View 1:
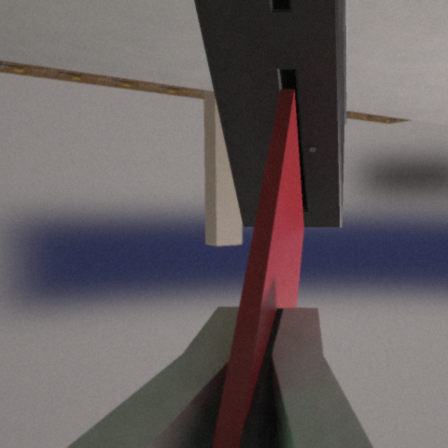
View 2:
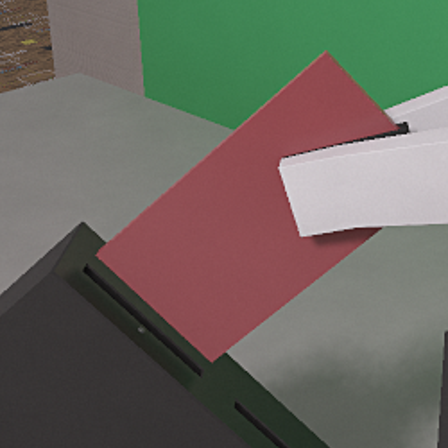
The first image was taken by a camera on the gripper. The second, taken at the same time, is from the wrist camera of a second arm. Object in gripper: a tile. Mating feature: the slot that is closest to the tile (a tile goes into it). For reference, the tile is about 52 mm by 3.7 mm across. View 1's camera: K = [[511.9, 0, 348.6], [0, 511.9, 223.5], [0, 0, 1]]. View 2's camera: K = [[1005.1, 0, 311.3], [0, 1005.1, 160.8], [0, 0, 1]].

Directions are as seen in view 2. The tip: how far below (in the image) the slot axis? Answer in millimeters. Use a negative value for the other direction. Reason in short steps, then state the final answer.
Tip at (155, 307), slot at (145, 321)
Gap along the axis ≈ 6.6 mm
Pushed straight in, it lands at (141, 318)
Its miss has a component of 4.2 px up in the image
Scale that way ≈ 3.07 px/mm
Offset = 4.2 / 3.07 = 1.4 mm
=> -1.4
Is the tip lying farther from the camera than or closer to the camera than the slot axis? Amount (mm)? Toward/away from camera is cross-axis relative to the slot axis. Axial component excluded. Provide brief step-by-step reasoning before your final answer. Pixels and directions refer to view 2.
View 2: tip at (155, 307), slot at (145, 321)
View 1: tip at (293, 166), slot at (294, 148)
Let g be the gap along the axis, d the offset away from view 2's camera, and s the offset downward in view 2
s ≈ -1.4 mm
In view 2 it looks 5.4 mm out along the axis: 0.86 g + 0.52 d = 5.4
In view 1 it looks 0.3 mm across the axis (right is positive): -1.0 d + 0.09 s = 0.3
Solving: g = 6.5 mm, d = -0.4 mm
=> 0.4 mm closer
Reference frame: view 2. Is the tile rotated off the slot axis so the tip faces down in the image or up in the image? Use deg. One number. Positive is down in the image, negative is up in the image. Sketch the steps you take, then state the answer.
Tip at (155, 307)
50 mm back along its center line: (266, 215)
If it were straight, that would be at (266, 215)
The difference has a component of 0.0 px down in the image
At about 3.25 px/mm, that's 0.0 / 3.25 = 0.0 mm
Its tail end leans asin(0.0 / 50) = 0° that way
=> 0
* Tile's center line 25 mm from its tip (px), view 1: (285, 226)
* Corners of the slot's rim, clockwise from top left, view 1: (279, 70), (294, 70), (306, 210), (294, 210)
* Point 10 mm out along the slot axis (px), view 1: (291, 169)
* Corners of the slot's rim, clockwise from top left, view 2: (87, 264), (203, 369), (201, 376), (84, 271)
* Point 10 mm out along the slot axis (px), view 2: (166, 304)
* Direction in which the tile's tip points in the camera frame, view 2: [-0.73, 0.61, 0.31]
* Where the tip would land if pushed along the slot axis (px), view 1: (295, 152)
